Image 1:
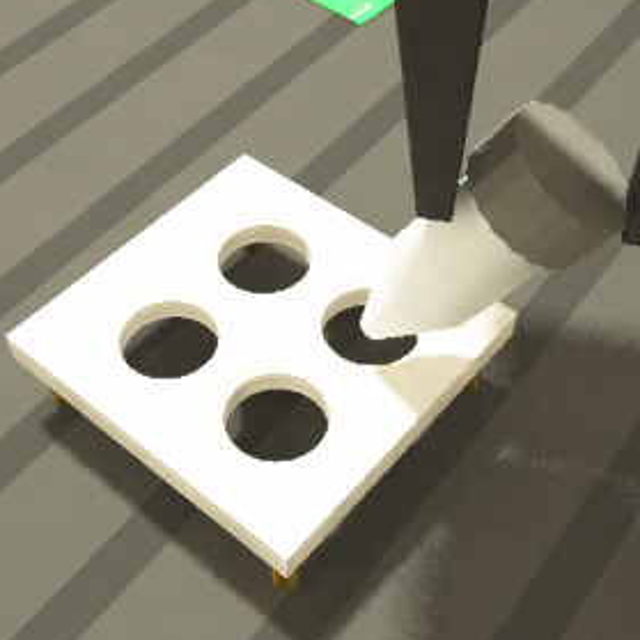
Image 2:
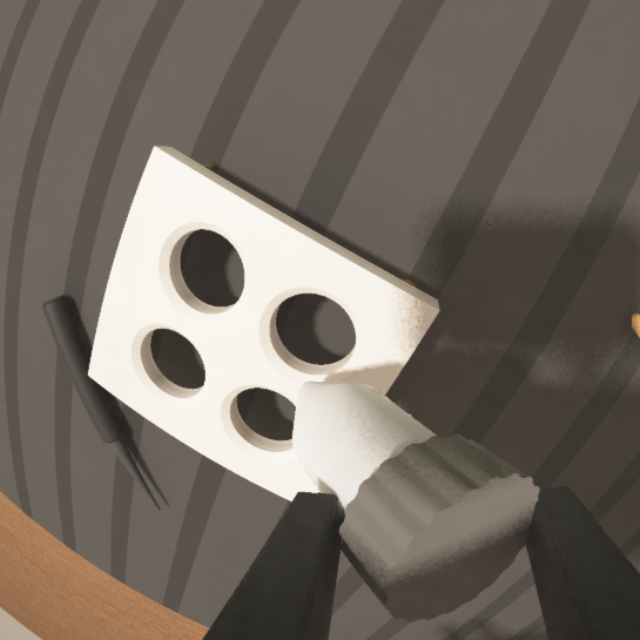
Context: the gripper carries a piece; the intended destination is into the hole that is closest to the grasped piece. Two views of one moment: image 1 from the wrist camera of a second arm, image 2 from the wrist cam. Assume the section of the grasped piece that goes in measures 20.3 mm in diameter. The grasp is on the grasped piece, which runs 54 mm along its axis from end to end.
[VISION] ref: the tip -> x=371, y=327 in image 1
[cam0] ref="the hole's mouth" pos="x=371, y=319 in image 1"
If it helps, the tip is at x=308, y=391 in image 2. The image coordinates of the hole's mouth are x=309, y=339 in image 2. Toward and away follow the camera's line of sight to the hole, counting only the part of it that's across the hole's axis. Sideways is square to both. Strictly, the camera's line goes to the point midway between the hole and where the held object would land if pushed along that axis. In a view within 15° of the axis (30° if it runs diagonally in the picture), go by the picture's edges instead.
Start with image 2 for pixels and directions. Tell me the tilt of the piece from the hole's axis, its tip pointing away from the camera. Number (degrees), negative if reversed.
19
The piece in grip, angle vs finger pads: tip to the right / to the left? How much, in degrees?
left, 33 degrees
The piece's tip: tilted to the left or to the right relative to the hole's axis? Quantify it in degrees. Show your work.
Tip at x=308, y=391
50 mm back along its center line: x=452, y=538
If it were straight, that would be at x=232, y=578
The difference has a component of 183.9 px to the right
At about 7.76 px/mm, that's 183.9 / 7.76 = 23.7 mm
Its back end leans asin(23.7 / 50) = 28° that way, so its tip points to the left
Answer: left, 28 degrees
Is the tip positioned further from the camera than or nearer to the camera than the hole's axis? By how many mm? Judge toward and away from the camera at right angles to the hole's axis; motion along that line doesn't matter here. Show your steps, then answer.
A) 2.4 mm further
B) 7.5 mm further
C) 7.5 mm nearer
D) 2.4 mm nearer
Image 2: tip at x=308, y=391, hole at x=309, y=339
Image 1: tip at x=371, y=327, hole at x=371, y=319
Let g be the gap along the axis, d the offset away from image 2's camera, and s the offset to the right in image 2
s ≈ 4.9 mm
In image 2 it looks 10.4 mm out along the axis: 0.46 g + 0.89 d - 0.05 s = 10.4
In image 1 it looks -1.5 mm out along the axis: 0.64 g - 0.66 d - 0.41 s = -1.5
Solving: g = 8.6 mm, d = 7.5 mm
Answer: B
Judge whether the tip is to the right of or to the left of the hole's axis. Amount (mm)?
right, 4.9 mm
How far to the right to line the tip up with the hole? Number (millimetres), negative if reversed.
-4.9
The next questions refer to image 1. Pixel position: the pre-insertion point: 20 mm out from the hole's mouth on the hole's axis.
x=376, y=253
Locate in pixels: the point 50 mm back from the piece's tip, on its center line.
x=557, y=179
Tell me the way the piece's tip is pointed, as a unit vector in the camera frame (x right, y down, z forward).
[-0.53, 0.48, 0.70]
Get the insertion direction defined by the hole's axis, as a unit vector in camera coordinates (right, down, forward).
[0.02, 0.63, 0.77]
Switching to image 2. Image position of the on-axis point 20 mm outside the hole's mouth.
x=287, y=380
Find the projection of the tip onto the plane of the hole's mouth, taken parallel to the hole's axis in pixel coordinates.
x=316, y=373
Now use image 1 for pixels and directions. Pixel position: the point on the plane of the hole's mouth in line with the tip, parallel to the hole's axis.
x=369, y=354
